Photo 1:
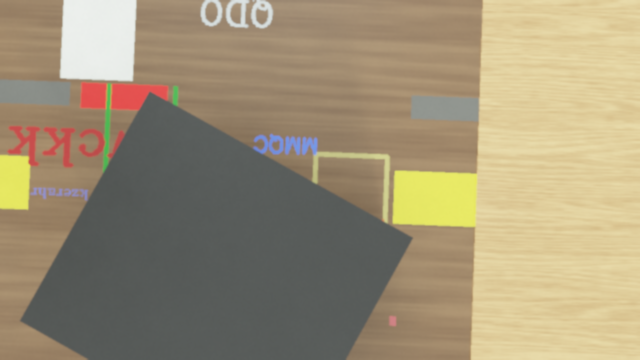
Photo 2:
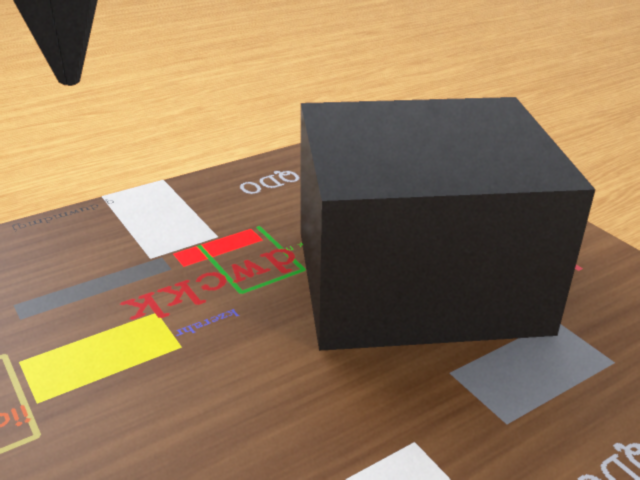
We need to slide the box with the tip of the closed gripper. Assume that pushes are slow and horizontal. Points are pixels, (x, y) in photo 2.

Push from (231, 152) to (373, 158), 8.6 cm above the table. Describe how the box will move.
It slides along with almost no turn.
